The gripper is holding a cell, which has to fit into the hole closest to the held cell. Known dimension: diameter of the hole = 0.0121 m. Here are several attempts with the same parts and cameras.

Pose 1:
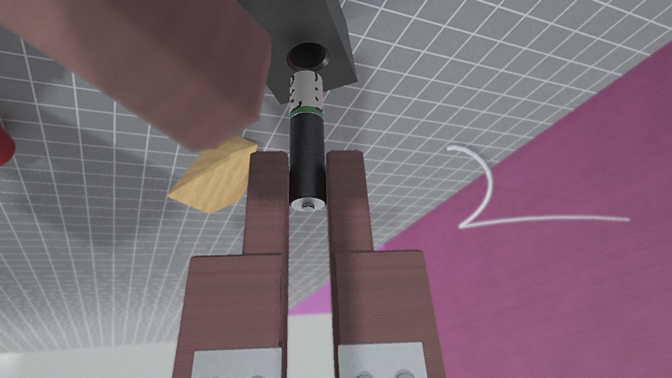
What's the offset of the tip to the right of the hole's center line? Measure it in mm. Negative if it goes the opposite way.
-1.6

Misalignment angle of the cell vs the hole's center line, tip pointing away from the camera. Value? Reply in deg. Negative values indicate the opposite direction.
1

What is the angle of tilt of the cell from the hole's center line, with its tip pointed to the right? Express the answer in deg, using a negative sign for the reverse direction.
5

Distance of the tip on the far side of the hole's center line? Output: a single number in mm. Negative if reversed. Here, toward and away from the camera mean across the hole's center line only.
0.4
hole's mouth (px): [308, 58]
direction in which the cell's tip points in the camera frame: [-0.04, -0.90, 0.44]

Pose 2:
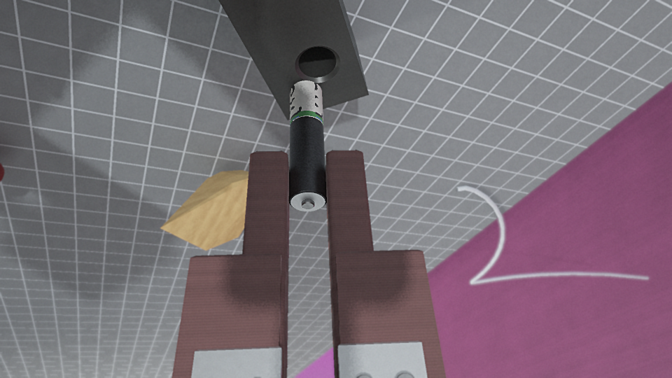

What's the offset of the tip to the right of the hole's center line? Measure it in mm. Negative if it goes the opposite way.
-5.0

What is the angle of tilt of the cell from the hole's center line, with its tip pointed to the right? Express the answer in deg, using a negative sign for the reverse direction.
5

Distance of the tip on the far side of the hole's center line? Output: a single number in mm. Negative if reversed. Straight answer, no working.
9.7
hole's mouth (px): [317, 65]
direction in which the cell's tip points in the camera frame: [-0.05, -0.82, 0.58]

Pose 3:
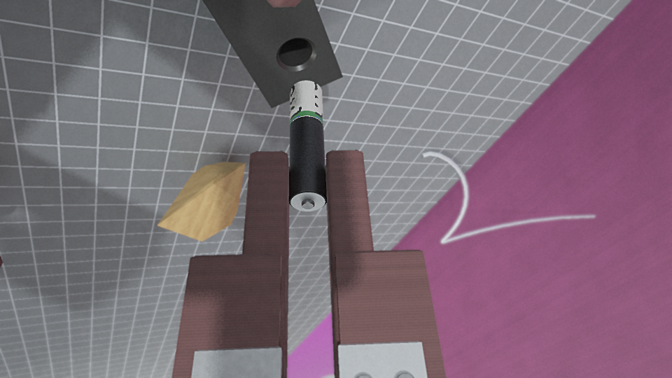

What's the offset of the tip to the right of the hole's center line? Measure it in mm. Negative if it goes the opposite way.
-1.3

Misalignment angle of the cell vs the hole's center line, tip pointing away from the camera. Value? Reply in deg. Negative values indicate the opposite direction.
5

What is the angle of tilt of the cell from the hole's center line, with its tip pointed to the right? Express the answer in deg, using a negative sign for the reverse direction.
13

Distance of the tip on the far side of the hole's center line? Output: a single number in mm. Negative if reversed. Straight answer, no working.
1.5
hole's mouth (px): [296, 55]
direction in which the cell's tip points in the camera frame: [-0.05, -0.82, 0.58]

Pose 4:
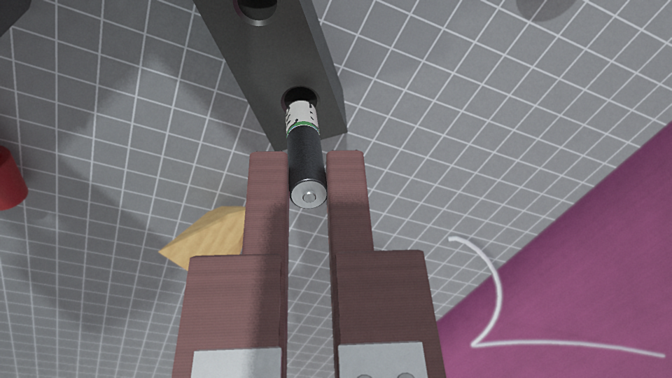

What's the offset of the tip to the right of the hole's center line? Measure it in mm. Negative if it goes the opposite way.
0.1

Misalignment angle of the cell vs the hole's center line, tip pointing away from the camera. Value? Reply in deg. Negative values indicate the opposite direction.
7

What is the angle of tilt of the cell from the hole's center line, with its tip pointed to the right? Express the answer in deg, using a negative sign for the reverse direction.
-3

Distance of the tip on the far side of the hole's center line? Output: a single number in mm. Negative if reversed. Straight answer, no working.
-1.8
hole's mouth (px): [300, 102]
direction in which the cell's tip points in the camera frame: [-0.11, -0.63, 0.77]

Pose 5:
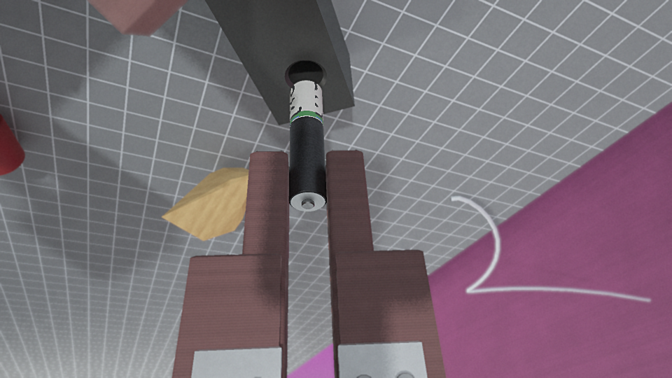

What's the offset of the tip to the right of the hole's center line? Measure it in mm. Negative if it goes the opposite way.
0.0

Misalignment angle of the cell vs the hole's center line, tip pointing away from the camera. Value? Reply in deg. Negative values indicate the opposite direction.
0

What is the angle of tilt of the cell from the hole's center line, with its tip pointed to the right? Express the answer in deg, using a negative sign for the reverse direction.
0

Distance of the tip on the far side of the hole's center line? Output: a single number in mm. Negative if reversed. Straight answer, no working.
0.0
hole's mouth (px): [305, 77]
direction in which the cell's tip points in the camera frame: [-0.05, -0.82, 0.58]

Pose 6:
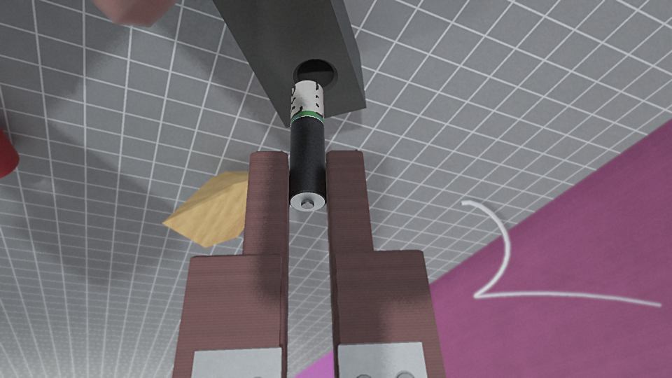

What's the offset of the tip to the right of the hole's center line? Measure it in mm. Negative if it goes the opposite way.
-2.8

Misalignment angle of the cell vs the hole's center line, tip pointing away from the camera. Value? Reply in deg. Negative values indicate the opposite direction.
0

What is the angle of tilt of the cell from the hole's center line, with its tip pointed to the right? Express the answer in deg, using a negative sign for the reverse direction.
1

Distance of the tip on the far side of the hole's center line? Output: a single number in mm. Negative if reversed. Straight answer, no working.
6.1
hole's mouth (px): [315, 77]
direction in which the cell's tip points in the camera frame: [-0.04, -0.82, 0.58]

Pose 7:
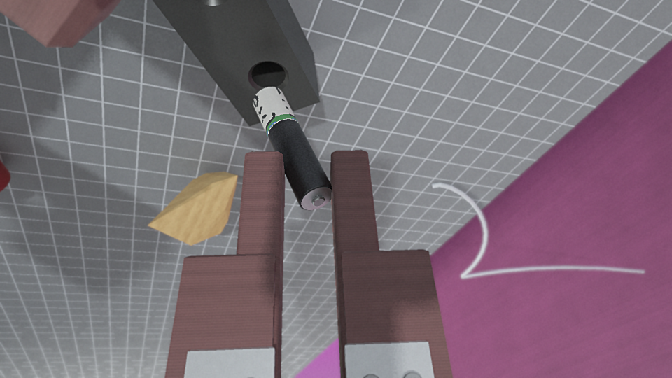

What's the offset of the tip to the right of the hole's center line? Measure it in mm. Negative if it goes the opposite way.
-0.4

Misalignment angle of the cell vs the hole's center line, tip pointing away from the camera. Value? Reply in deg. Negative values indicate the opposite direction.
3

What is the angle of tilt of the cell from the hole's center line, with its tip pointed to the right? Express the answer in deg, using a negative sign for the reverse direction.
-16

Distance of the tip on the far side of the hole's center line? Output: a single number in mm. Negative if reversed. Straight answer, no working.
-3.2
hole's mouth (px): [268, 77]
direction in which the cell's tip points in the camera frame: [-0.39, -0.74, 0.55]

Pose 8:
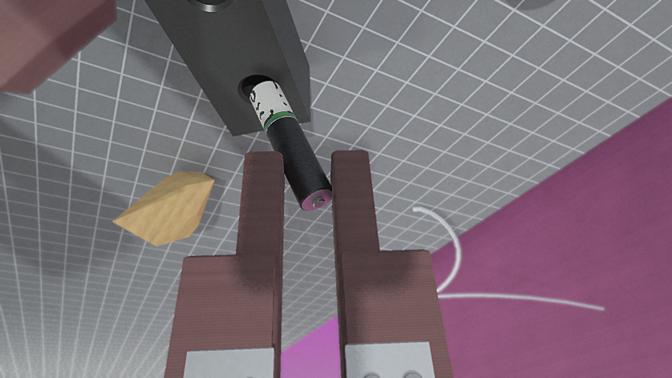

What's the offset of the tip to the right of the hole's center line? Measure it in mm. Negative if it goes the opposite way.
1.8

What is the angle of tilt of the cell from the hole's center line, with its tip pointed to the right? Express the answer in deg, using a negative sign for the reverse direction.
-21

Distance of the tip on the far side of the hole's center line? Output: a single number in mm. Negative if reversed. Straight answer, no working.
-2.7
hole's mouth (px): [259, 91]
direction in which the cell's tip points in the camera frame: [-0.41, -0.78, 0.47]
